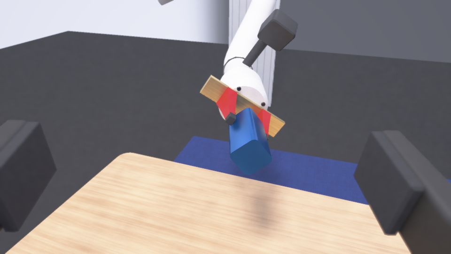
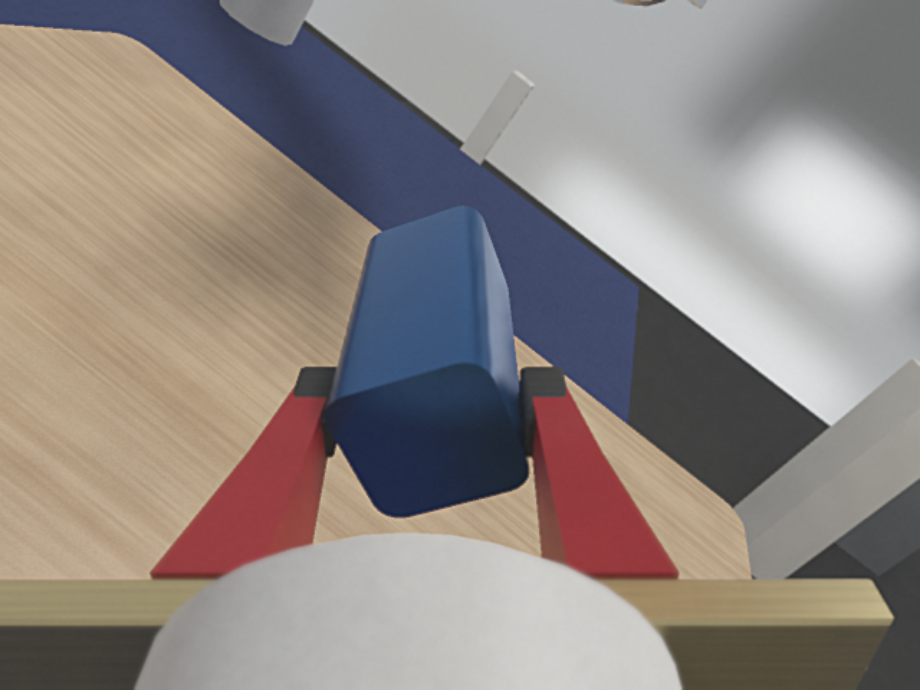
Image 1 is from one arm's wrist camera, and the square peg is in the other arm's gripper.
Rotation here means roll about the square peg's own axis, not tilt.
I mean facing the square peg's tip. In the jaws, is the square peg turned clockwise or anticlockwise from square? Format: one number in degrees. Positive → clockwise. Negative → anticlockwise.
20

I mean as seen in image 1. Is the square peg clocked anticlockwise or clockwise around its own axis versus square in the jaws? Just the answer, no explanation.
clockwise

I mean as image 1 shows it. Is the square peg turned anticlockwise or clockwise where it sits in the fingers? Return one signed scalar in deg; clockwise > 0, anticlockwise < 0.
20

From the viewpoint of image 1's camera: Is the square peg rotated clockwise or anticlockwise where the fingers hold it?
clockwise
